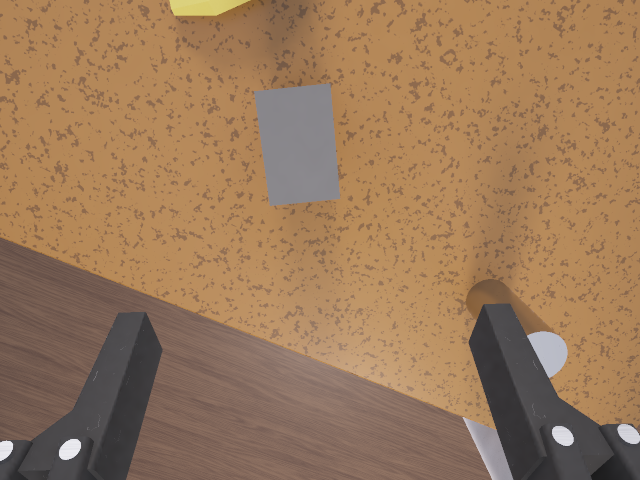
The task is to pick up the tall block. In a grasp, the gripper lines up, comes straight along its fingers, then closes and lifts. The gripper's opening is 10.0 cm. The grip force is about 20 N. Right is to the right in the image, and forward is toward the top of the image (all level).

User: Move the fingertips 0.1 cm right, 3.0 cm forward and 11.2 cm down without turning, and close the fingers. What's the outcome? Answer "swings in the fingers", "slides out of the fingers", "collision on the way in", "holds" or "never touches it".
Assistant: holds

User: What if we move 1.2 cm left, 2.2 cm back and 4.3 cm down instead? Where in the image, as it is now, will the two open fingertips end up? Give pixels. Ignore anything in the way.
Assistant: (166, 327) and (404, 321)

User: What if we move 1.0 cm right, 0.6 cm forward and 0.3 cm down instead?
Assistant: (188, 311) and (505, 303)

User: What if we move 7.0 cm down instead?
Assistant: (206, 255) and (421, 250)

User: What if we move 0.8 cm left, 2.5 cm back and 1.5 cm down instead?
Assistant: (153, 374) and (430, 367)
